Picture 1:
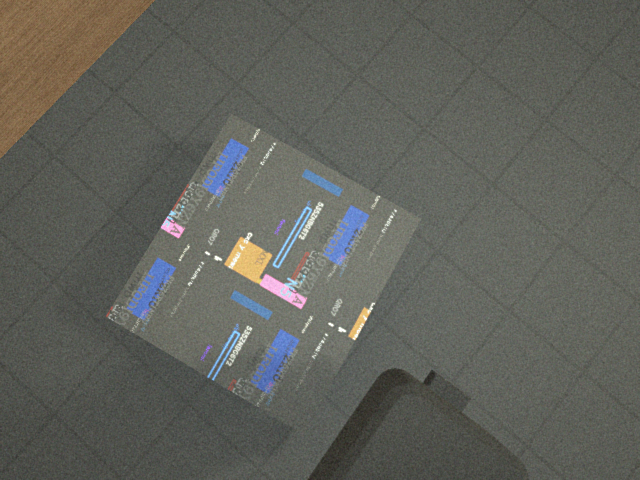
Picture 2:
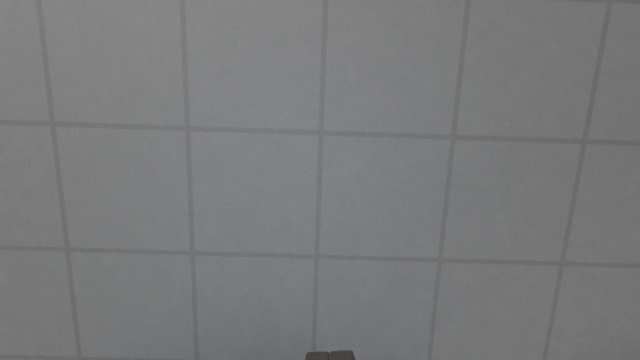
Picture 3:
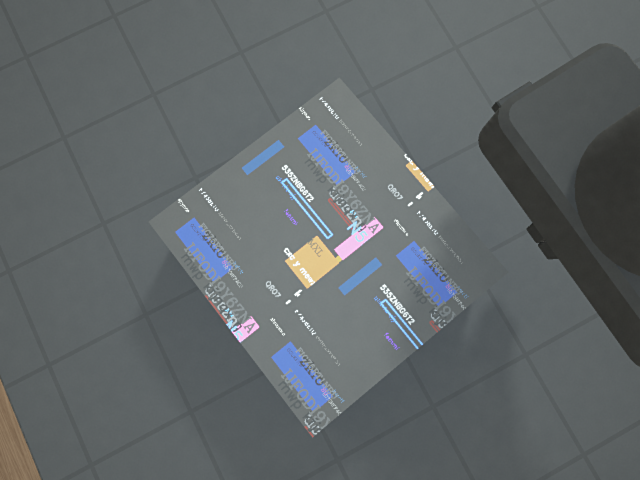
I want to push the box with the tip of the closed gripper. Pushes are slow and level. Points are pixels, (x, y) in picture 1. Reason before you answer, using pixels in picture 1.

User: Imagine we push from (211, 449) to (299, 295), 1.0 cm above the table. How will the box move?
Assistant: Center of mass: (271, 268)
Looking along the push, its line passes 1.9 cm right of the center of mass.
Pushing on the right turns it counterclockwise.
Answer: It slides, and turns counterclockwise by about 25° (seen from above).
